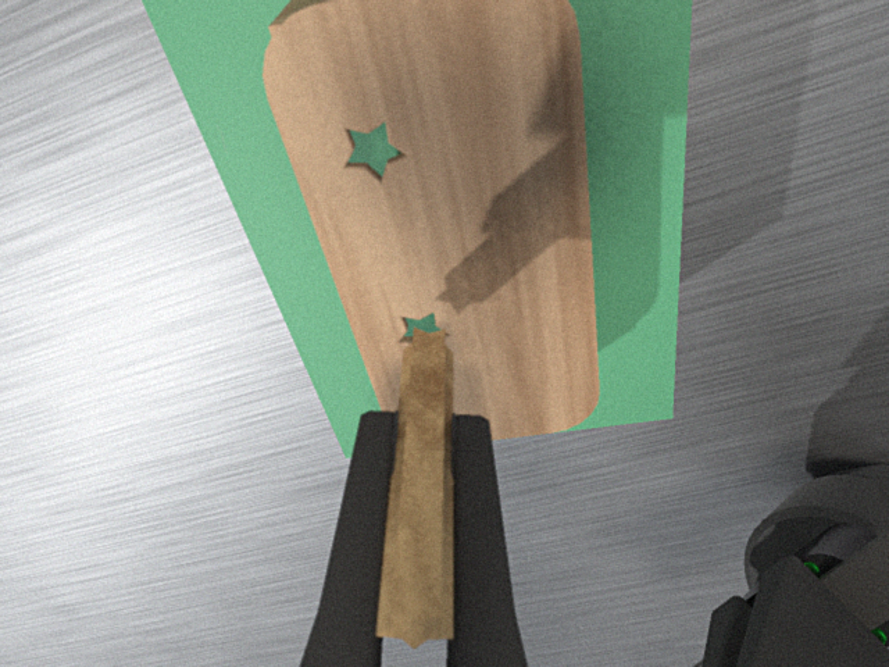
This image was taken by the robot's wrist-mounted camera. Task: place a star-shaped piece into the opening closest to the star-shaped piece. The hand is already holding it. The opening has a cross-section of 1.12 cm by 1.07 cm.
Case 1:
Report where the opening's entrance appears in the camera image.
(422, 332)

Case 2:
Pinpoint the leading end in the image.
(428, 344)

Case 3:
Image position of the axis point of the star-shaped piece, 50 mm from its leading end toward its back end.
(417, 573)

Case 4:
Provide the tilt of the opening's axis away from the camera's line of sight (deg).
39°

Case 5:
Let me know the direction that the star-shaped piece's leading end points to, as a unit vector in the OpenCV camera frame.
[0.01, -0.63, 0.77]

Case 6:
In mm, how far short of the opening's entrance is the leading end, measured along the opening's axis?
8.2 mm

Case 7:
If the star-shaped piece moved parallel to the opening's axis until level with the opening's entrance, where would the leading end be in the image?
(429, 319)

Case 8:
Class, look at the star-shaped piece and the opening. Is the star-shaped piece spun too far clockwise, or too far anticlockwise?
clockwise

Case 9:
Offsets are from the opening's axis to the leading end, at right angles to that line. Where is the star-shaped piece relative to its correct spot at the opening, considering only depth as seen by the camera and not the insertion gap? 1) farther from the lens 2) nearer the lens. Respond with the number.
2

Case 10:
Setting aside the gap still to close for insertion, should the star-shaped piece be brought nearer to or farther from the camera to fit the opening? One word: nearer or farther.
farther

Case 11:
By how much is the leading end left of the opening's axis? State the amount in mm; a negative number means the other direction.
-1.4

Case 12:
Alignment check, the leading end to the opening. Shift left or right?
Left
